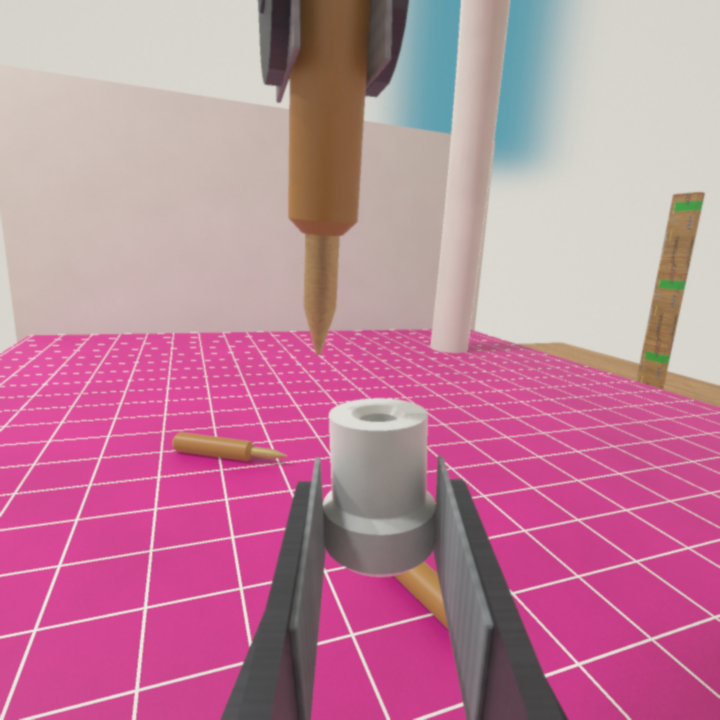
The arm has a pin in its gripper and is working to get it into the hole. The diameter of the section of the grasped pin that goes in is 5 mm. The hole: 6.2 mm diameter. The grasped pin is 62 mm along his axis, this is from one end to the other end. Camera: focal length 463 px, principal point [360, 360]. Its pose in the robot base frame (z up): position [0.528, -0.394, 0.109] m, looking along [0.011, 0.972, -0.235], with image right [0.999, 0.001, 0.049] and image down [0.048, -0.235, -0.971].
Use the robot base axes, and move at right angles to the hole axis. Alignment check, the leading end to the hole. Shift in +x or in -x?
+x
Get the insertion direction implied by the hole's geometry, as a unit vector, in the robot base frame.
[0.07, -0.02, -1.00]
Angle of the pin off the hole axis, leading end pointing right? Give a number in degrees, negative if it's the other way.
-4.4
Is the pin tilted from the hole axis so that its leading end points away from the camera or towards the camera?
Away
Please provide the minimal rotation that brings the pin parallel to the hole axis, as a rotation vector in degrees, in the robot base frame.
[-7, -5, 0]
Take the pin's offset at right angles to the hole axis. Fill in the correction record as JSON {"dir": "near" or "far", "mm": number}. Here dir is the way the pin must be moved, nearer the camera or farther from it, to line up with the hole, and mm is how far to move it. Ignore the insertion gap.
{"dir": "near", "mm": 2.0}
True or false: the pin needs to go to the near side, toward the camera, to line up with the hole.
True
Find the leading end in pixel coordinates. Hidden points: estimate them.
[318, 354]
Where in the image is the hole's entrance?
[378, 412]
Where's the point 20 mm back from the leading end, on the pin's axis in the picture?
[322, 223]
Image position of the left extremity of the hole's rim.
[358, 413]
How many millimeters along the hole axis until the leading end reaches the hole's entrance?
9.4 mm
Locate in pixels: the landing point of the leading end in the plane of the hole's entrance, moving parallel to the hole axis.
[320, 410]
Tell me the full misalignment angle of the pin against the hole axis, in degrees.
8.1
